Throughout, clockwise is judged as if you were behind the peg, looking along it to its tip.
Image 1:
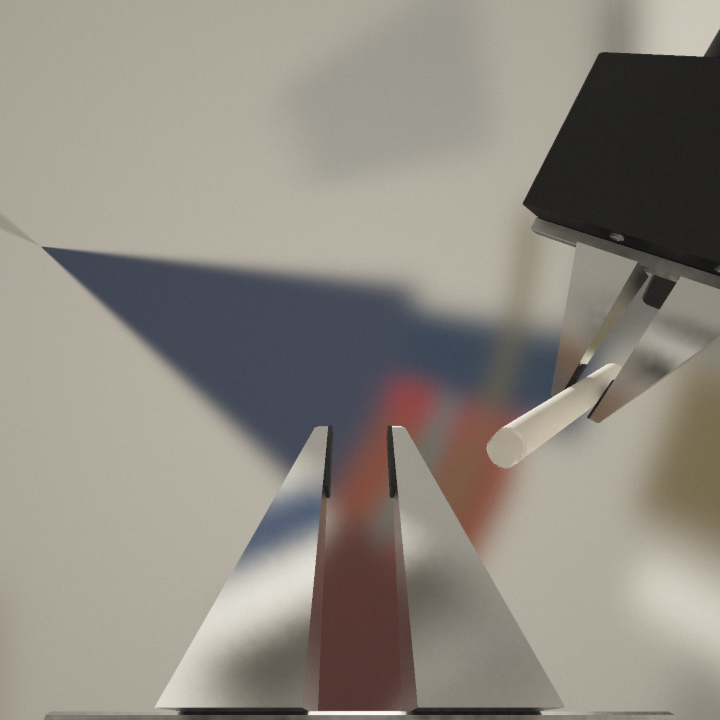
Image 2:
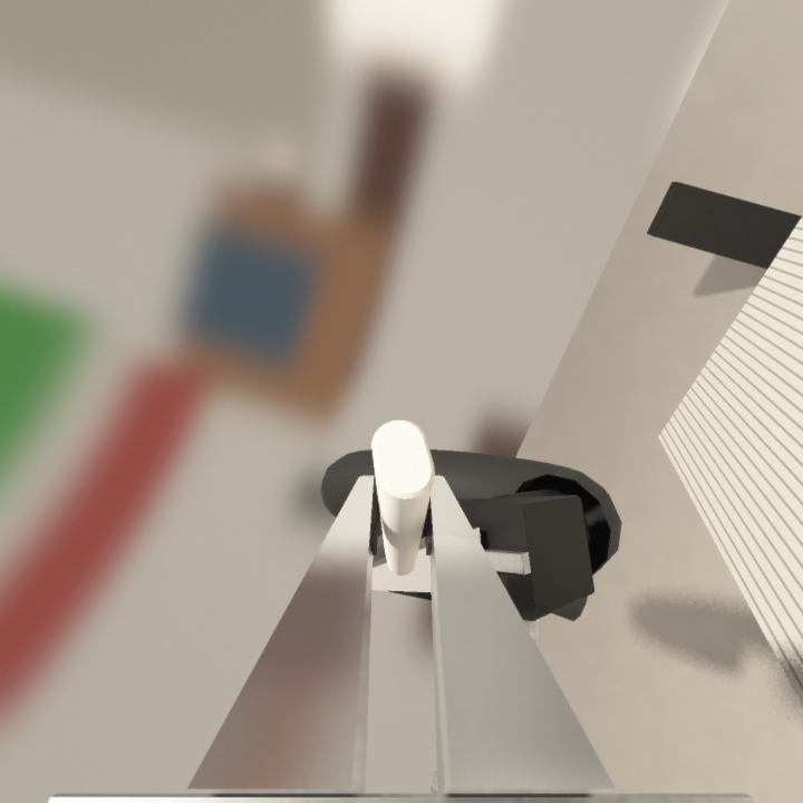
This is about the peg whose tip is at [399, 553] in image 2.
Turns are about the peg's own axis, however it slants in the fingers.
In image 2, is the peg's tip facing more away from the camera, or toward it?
Away
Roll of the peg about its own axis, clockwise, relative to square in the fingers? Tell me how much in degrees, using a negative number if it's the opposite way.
-13
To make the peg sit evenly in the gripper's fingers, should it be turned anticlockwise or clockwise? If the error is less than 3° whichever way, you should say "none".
Clockwise
